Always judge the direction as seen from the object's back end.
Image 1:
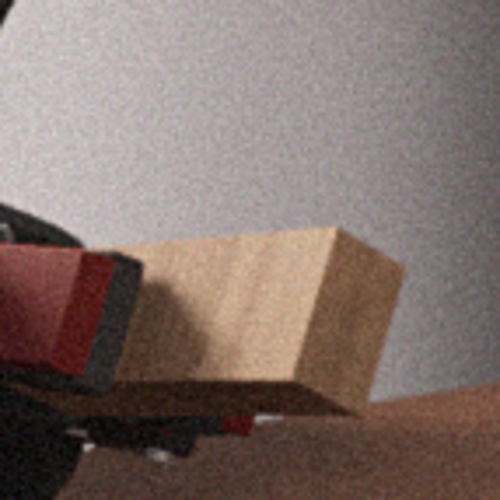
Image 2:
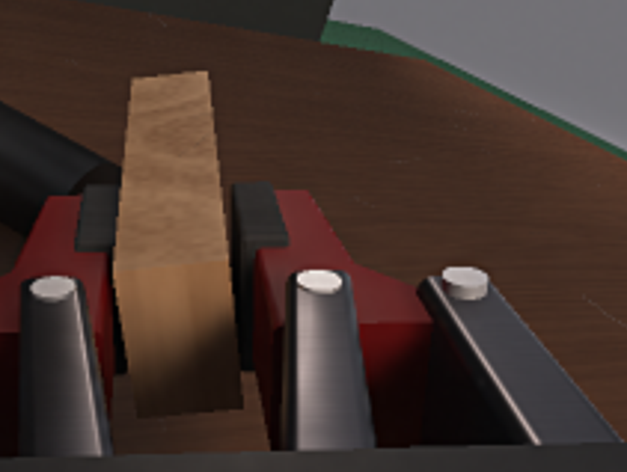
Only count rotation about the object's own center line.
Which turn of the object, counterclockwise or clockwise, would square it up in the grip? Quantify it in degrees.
5.8° clockwise
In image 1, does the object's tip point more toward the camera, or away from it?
Toward
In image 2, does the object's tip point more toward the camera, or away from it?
Away
